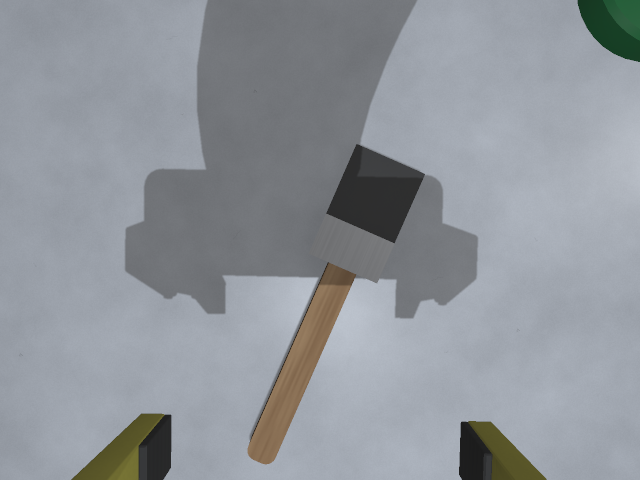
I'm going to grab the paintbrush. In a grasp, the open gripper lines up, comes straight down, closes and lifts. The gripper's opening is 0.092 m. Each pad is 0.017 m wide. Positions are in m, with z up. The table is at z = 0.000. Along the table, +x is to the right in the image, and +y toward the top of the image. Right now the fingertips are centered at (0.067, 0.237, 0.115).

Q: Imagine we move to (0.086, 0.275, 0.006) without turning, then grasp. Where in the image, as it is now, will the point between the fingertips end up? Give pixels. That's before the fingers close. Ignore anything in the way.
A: (347, 279)

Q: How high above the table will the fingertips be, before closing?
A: 0.006 m

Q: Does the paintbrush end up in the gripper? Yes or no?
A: Yes

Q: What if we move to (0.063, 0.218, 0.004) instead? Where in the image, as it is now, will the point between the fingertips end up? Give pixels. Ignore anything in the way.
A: (311, 369)

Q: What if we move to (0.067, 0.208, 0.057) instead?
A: (317, 432)
